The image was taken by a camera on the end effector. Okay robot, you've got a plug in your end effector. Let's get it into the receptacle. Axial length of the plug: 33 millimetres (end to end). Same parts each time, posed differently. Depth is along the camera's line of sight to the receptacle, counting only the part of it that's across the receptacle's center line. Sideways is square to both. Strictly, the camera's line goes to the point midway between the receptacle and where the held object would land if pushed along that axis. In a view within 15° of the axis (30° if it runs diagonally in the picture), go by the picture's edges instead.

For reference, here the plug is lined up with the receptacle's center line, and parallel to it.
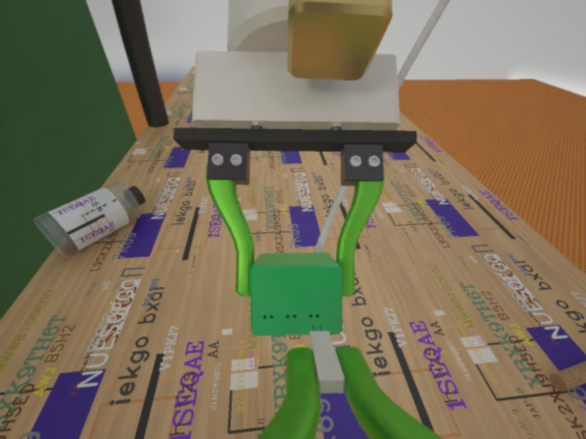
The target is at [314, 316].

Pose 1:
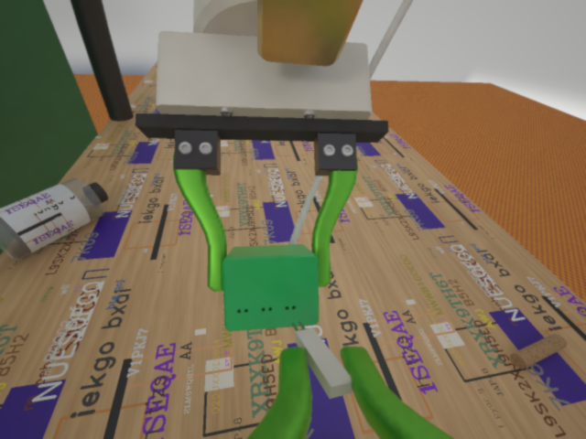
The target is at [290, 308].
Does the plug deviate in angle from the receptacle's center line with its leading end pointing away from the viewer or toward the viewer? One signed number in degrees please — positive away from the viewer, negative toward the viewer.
-8

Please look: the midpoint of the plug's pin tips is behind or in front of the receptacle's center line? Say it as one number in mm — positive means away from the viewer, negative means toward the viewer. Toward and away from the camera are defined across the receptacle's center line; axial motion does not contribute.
2.8
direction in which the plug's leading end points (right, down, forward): [-0.32, -0.13, 0.94]

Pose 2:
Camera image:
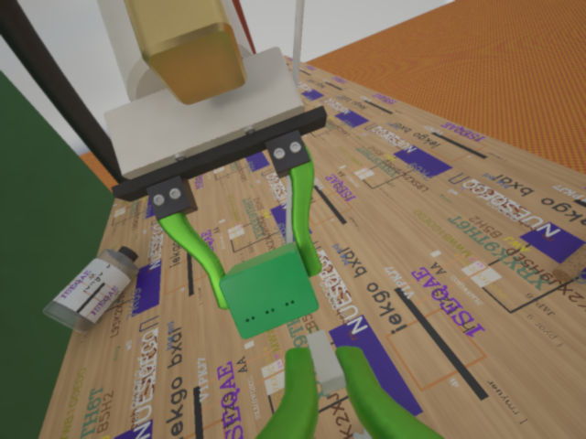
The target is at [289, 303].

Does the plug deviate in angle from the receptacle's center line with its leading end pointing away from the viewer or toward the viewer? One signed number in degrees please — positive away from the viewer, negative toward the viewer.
1

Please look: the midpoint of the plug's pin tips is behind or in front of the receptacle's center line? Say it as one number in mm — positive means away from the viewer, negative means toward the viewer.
3.4
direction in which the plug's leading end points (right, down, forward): [-0.08, -0.02, 1.00]

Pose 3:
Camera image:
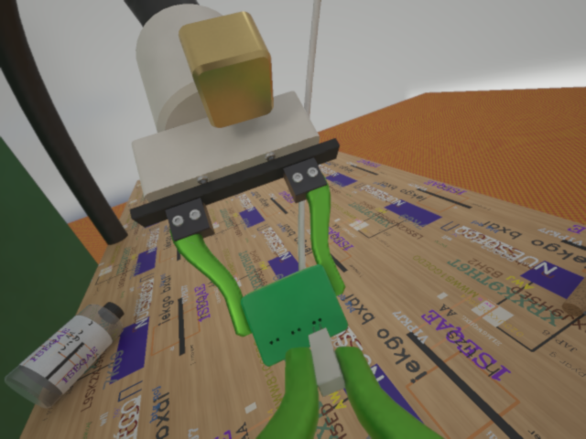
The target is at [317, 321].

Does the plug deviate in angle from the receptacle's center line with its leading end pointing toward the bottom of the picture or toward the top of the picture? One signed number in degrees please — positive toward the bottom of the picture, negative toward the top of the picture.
-14

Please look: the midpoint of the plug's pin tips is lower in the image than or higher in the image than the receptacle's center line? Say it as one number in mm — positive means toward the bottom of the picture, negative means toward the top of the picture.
0.1
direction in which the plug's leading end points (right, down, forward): [-0.02, -0.04, 1.00]

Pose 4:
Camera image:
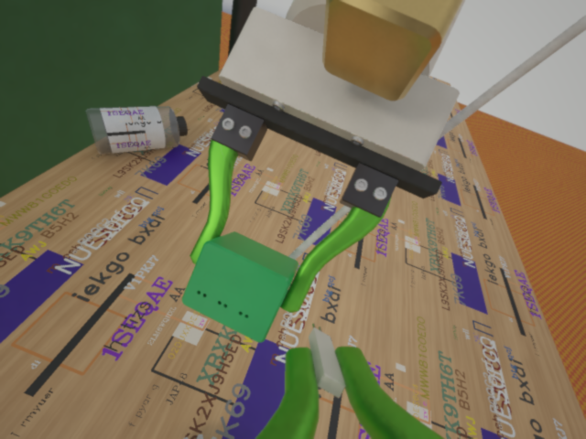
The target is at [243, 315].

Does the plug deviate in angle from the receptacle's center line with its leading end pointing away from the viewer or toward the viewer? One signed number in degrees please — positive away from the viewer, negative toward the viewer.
5
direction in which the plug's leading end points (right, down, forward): [-0.02, -0.04, 1.00]

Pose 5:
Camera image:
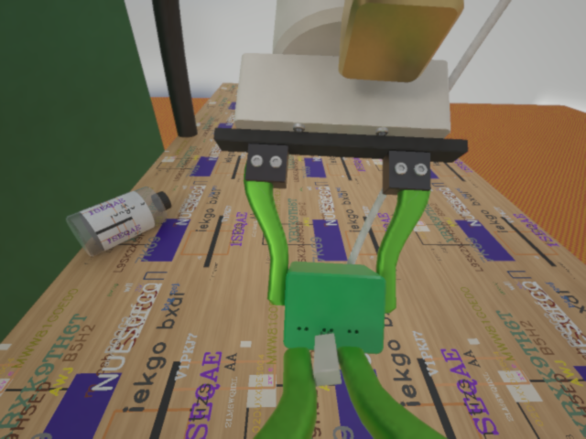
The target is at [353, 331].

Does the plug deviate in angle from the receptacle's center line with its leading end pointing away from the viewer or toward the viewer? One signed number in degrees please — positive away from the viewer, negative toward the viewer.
5
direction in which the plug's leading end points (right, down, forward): [0.10, 0.08, 0.99]

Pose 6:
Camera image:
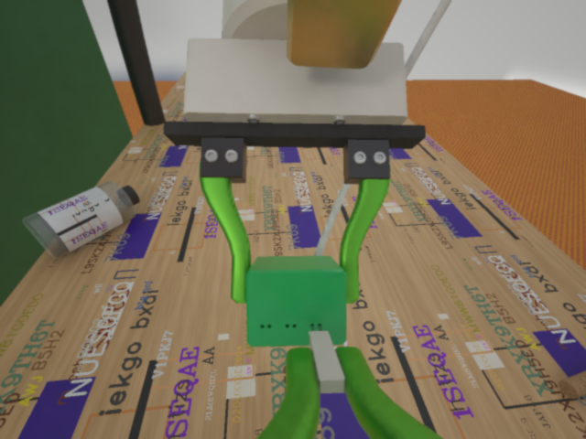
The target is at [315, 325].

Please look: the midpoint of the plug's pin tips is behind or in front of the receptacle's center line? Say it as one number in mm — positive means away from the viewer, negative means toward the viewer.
0.0
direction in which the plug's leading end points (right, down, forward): [-0.03, -0.04, 1.00]

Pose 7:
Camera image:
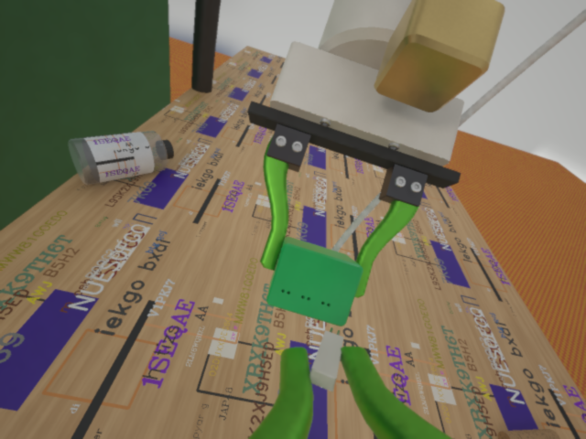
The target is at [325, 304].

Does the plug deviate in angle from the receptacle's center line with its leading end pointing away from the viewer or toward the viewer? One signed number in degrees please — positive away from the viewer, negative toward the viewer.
10

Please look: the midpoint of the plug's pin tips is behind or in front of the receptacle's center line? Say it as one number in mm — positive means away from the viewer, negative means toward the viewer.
2.3
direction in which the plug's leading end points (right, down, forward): [0.25, 0.03, 0.97]
